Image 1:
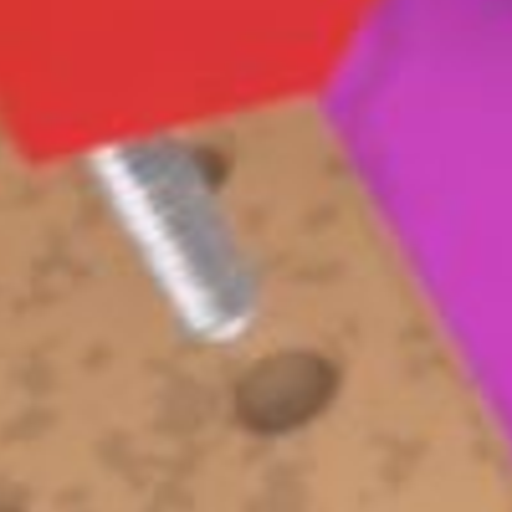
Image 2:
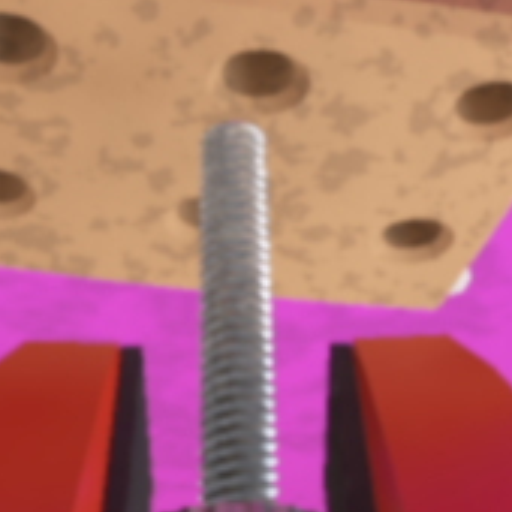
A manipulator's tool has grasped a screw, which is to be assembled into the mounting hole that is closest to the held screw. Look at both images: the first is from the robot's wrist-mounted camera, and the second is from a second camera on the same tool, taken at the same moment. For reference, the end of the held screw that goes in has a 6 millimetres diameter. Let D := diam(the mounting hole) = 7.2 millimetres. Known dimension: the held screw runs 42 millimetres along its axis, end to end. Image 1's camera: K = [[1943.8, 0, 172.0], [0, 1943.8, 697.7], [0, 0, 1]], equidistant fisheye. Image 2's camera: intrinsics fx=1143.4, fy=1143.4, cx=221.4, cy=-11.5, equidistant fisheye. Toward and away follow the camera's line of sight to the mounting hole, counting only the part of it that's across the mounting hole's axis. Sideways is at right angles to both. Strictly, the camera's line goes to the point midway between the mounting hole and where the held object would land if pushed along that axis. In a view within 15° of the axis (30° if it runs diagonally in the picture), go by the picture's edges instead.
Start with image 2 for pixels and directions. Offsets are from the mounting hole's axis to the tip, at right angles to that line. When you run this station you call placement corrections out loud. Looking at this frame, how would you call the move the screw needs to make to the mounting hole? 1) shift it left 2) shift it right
2

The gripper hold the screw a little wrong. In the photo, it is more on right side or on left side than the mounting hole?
Left side
